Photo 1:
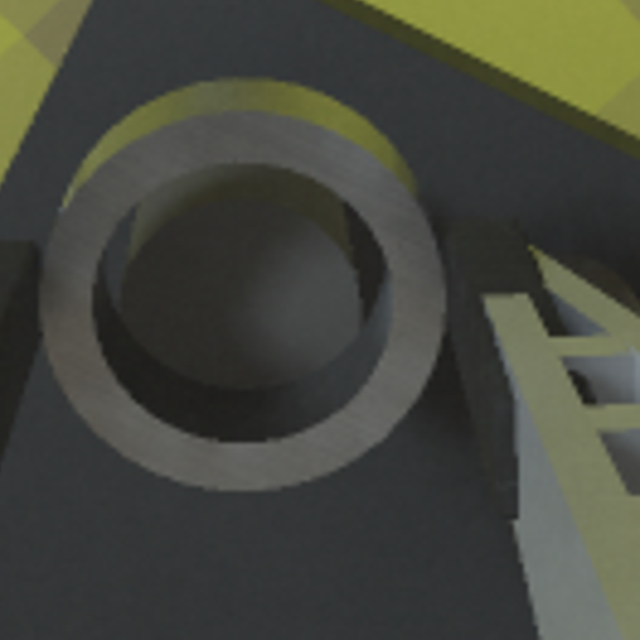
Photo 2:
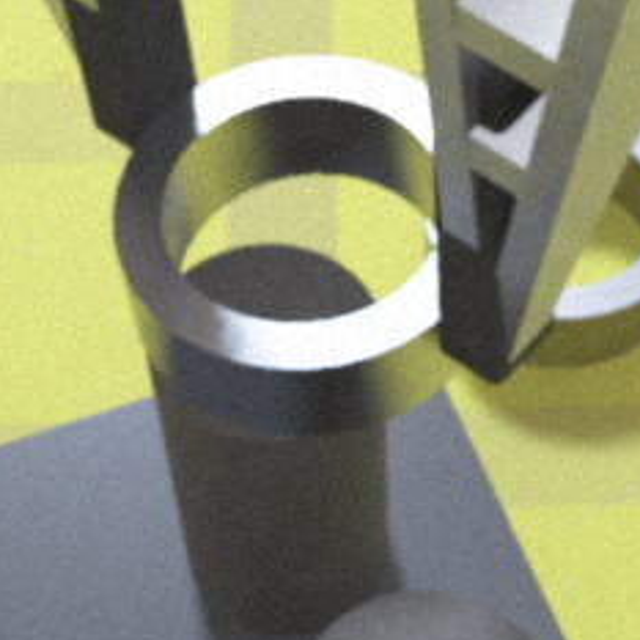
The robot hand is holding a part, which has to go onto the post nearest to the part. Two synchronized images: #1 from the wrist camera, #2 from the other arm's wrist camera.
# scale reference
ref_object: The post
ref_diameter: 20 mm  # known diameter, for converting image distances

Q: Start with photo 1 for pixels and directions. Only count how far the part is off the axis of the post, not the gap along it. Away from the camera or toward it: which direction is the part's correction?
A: Away from the camera.
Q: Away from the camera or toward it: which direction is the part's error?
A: Toward the camera.
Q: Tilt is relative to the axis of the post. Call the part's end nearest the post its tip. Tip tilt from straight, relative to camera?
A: 1.6° toward the camera.
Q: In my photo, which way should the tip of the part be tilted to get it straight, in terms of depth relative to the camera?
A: Away from the camera
